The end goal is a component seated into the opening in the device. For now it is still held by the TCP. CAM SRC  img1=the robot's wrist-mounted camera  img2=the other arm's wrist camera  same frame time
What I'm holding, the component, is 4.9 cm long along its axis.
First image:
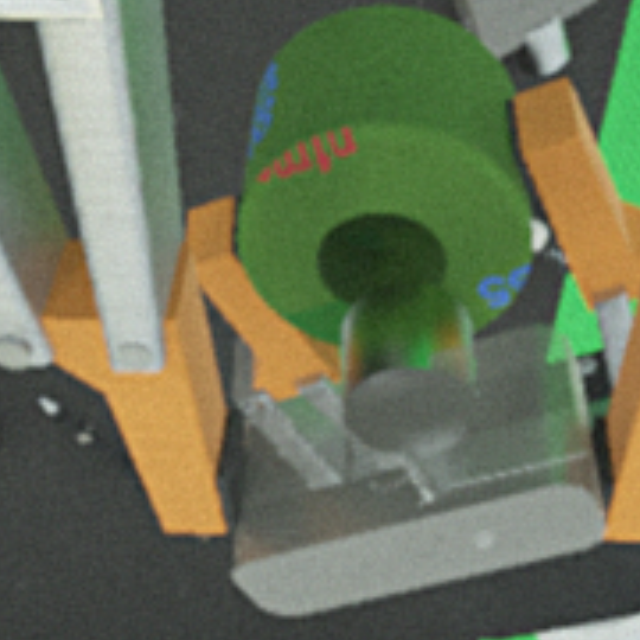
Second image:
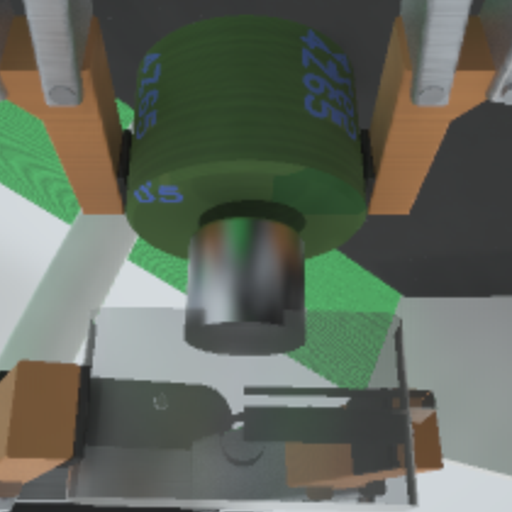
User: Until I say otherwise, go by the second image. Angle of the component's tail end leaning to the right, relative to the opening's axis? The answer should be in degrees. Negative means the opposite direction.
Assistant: -1
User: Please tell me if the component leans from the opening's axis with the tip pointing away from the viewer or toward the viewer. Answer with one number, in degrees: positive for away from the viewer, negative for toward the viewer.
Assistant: 1
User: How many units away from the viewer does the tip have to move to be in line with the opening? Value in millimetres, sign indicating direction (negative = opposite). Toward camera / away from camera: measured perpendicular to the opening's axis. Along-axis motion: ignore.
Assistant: 9
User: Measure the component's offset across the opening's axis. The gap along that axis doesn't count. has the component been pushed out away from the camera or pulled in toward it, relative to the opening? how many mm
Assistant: pulled in toward the camera, 9 mm
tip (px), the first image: [407, 326]
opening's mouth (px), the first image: [381, 264]
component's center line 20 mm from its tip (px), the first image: [410, 411]
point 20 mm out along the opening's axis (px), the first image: [380, 346]
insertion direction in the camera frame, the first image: [-0.01, -0.81, 0.59]
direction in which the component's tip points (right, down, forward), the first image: [-0.04, -0.81, 0.59]
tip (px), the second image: [246, 240]
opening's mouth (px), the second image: [251, 224]
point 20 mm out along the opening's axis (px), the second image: [252, 312]
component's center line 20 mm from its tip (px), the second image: [244, 337]
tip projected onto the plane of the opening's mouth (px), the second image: [246, 206]
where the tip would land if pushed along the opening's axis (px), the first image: [406, 296]
